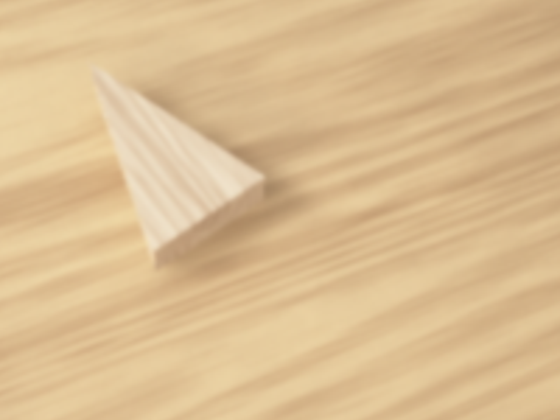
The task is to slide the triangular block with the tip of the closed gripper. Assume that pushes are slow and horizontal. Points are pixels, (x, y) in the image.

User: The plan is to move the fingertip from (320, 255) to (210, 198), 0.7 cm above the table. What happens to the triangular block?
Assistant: It slides along with almost no turn.

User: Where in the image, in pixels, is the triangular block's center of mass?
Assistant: (168, 172)

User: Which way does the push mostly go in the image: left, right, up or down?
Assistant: left
